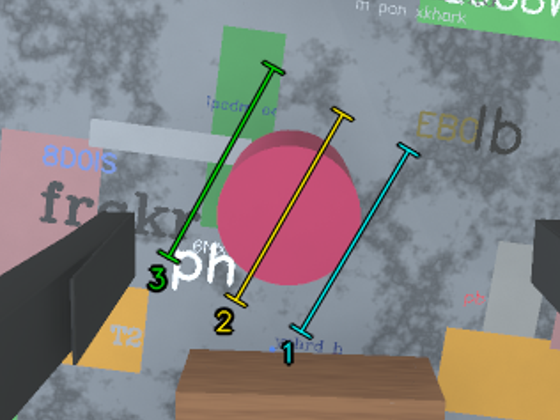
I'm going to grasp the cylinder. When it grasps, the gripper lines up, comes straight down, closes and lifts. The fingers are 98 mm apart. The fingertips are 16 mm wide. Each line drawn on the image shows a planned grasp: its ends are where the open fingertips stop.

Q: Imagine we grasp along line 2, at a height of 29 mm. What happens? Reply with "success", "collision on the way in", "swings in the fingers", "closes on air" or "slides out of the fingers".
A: success
